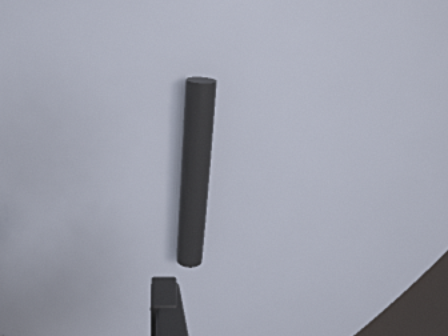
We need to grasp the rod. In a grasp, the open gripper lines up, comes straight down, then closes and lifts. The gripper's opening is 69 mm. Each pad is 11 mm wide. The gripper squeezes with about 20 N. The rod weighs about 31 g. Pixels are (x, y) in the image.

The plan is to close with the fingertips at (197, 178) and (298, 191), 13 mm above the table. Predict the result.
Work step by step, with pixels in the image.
Way in: a finger hits the rod at (195, 190).
Answer: A finger hits the rod on the way in.
